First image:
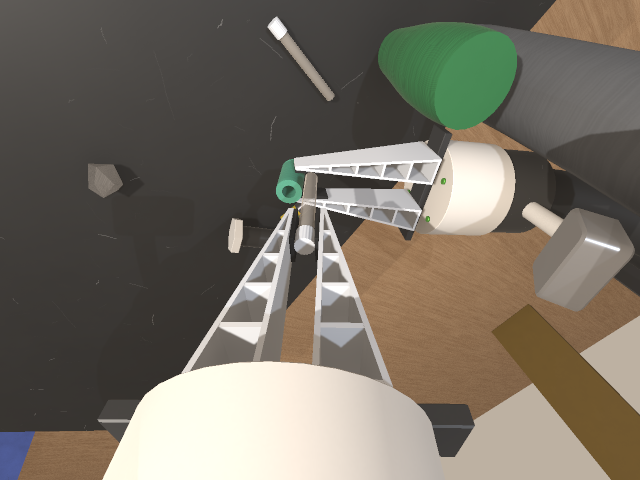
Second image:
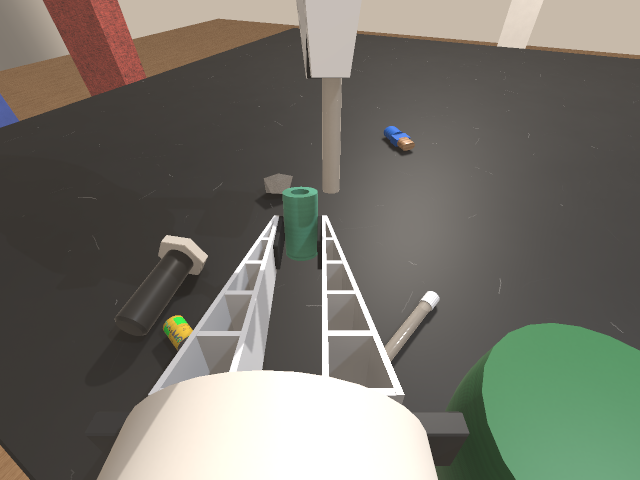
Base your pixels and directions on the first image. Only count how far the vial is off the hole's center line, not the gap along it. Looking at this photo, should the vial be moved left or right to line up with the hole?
It should be moved left.
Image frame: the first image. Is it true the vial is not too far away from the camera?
Yes
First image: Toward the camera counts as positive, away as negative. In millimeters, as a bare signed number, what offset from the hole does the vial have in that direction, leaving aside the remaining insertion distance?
17
